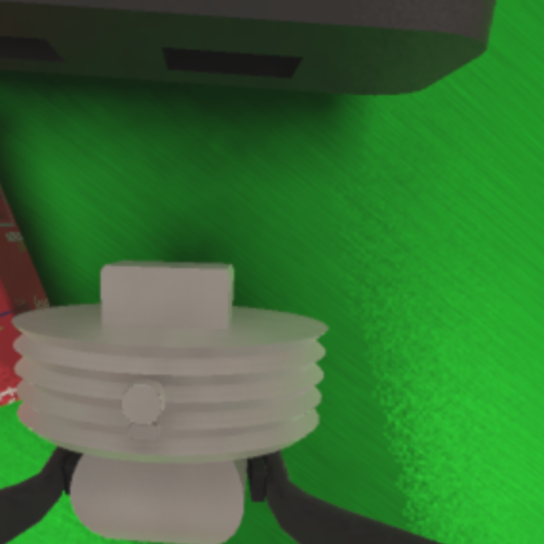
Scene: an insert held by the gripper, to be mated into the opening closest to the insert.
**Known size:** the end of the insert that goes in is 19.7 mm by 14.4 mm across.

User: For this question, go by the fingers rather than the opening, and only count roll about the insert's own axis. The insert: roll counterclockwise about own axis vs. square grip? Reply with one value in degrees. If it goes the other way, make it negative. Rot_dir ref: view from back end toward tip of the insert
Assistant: +5
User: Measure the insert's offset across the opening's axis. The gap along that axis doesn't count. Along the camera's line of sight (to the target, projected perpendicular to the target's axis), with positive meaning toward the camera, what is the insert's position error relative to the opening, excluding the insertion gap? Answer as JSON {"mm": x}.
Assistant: {"mm": 2.8}
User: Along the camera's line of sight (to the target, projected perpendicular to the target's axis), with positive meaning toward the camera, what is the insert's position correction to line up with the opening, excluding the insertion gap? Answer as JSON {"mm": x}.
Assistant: {"mm": -2.8}
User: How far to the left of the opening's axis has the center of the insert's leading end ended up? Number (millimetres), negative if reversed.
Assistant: +7.0
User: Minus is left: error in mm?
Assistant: -7.0 mm
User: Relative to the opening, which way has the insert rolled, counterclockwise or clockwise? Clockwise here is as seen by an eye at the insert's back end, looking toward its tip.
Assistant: counterclockwise
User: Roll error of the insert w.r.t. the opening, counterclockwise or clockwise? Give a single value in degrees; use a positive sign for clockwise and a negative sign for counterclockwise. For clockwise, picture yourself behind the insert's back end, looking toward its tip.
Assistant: -5
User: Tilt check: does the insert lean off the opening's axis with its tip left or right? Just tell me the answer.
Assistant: left
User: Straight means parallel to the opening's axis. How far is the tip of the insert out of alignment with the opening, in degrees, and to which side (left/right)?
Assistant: 3 degrees, left
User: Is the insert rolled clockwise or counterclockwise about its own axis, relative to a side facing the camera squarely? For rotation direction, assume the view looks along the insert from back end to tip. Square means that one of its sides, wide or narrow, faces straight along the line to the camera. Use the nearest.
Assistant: counterclockwise
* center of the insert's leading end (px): [171, 264]
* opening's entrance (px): [230, 64]
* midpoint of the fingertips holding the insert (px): [169, 453]
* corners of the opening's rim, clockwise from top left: [161, 47], [303, 57], [291, 78], [167, 69]
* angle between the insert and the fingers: 90°
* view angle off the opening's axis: 79°
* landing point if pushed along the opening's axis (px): [183, 56]
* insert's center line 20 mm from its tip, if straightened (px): [163, 385]
